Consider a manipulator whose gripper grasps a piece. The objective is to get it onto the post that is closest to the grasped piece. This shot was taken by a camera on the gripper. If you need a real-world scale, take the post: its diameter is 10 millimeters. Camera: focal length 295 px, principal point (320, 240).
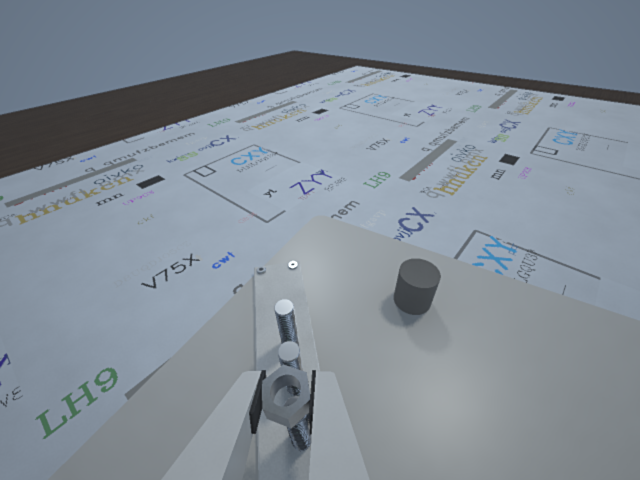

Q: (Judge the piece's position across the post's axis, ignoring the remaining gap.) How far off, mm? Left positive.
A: 1.6 mm
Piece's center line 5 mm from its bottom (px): (286, 394)
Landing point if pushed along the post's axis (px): (290, 408)
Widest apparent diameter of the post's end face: 28 px
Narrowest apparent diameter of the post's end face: 25 px
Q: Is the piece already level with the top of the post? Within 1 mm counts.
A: No
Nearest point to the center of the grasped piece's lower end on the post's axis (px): (293, 400)
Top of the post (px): (295, 408)
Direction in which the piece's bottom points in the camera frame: [0.06, 0.77, 0.63]
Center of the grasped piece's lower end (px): (288, 400)
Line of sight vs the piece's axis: 24 degrees
